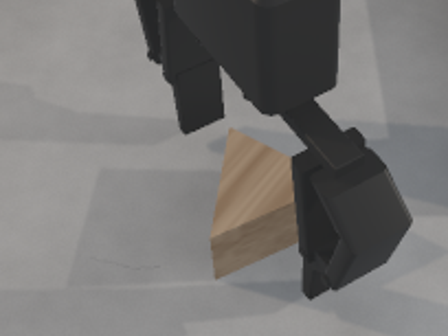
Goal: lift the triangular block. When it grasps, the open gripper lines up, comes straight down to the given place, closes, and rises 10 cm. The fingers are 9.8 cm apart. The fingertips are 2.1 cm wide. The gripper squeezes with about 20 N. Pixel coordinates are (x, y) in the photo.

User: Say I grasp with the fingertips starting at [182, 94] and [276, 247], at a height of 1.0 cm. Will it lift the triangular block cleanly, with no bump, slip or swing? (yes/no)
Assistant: yes
